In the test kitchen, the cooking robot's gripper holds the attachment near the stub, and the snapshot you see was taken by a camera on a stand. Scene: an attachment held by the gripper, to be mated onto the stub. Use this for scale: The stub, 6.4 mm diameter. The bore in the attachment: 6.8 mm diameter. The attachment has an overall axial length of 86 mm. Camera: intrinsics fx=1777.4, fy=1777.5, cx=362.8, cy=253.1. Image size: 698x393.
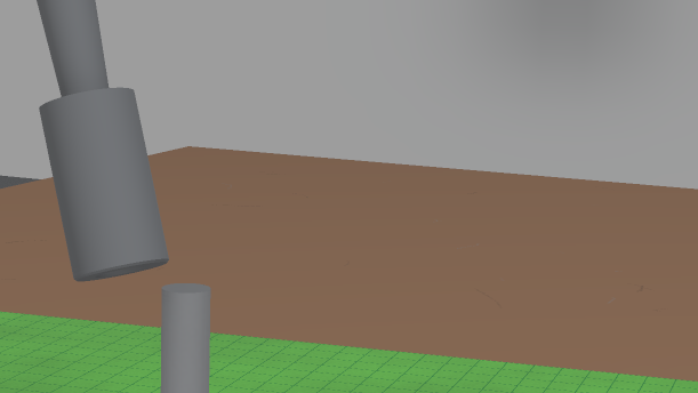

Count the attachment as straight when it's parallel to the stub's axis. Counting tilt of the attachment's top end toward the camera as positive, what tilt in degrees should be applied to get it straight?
16°
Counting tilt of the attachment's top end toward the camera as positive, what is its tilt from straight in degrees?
-16°
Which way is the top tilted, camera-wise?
Away from the camera.
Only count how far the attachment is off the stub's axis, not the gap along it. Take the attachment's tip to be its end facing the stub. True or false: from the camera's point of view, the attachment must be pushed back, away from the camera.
True
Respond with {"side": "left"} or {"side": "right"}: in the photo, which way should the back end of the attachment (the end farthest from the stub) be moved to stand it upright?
{"side": "right"}
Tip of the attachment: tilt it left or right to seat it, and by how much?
Left by 12°
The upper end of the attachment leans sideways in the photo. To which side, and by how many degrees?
Left, 12°
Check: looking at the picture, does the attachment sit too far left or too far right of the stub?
Too far left
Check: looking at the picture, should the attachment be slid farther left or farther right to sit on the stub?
Farther right
